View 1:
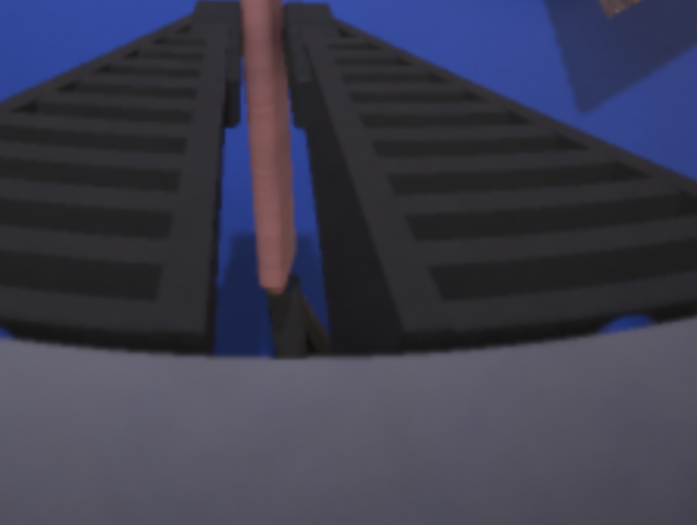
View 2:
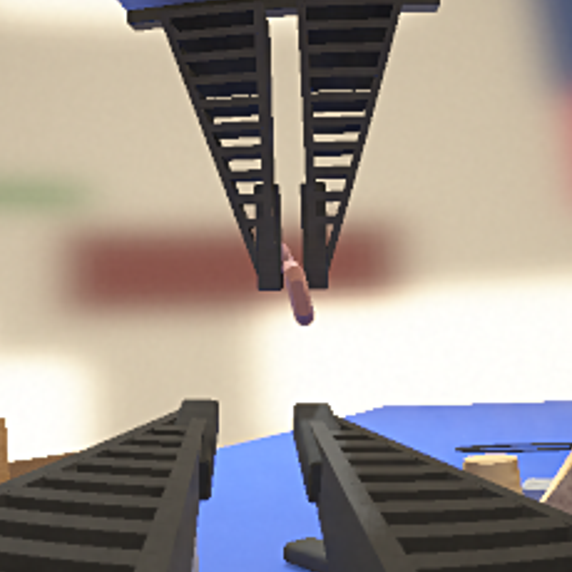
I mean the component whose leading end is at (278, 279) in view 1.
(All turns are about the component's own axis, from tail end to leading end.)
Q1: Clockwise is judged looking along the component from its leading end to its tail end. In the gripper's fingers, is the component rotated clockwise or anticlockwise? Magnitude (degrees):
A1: 12° anticlockwise
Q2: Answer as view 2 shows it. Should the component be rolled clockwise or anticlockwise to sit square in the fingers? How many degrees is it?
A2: 12° clockwise
